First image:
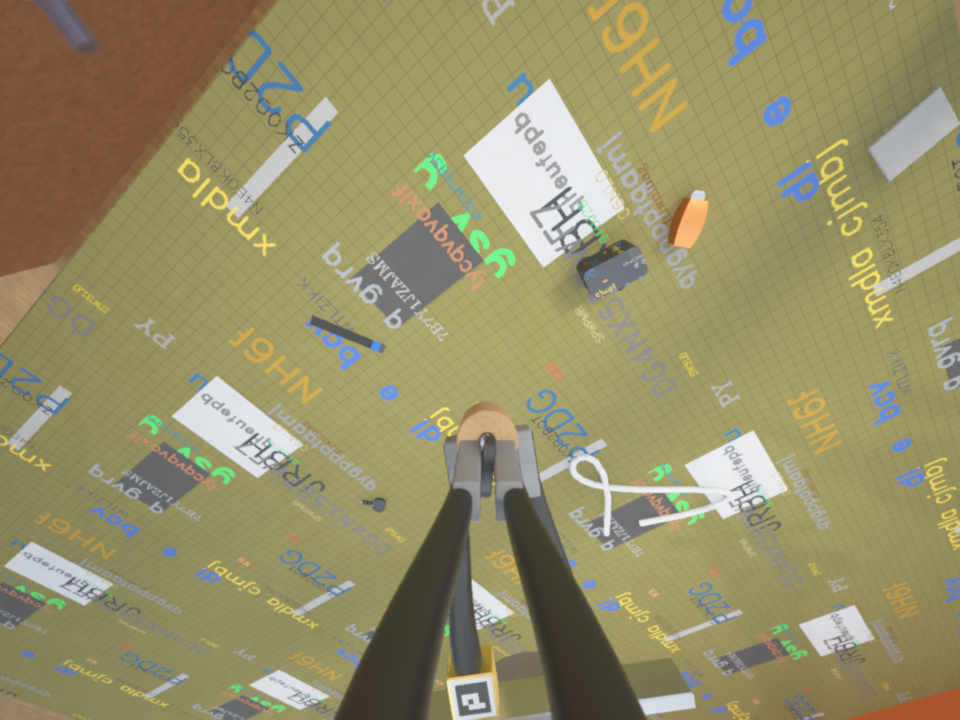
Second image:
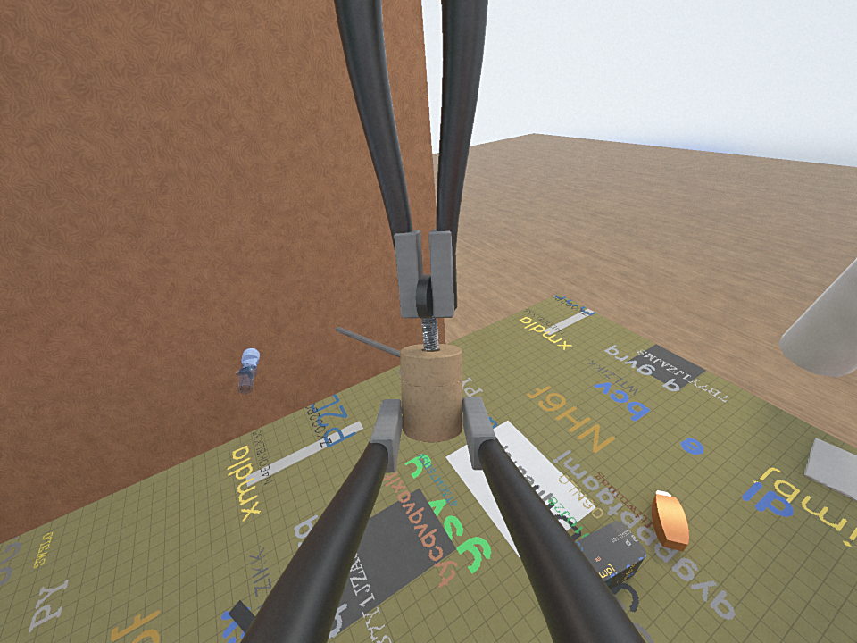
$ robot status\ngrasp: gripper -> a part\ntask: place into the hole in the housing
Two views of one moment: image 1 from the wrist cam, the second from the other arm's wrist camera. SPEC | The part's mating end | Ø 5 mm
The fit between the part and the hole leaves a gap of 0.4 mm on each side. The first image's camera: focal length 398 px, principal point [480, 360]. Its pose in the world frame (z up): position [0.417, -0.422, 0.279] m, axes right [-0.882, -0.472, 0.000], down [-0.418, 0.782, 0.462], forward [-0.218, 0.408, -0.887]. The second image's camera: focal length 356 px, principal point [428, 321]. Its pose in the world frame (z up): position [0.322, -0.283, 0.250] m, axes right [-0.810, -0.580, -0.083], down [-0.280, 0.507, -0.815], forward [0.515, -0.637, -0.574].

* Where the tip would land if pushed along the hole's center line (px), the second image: [431, 349]
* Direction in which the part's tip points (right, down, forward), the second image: [0.06, 0.94, 0.33]
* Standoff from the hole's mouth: 1 mm
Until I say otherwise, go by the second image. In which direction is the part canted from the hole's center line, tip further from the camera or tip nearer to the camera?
Further
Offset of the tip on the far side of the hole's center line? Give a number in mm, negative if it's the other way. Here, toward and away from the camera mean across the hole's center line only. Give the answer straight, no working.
0
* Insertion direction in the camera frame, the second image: [0.02, 0.99, 0.14]
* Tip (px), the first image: [487, 440]
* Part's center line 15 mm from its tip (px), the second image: [428, 302]
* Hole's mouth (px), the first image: [487, 441]
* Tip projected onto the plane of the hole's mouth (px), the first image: [487, 440]
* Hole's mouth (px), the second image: [431, 349]
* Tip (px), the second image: [431, 347]
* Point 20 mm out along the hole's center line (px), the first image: [488, 456]
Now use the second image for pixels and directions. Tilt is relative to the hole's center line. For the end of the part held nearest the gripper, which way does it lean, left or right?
left
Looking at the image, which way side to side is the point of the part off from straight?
Right
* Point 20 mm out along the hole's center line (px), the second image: [429, 286]
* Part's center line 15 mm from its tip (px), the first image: [487, 462]
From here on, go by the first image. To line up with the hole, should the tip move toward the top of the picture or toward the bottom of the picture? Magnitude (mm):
0 mm
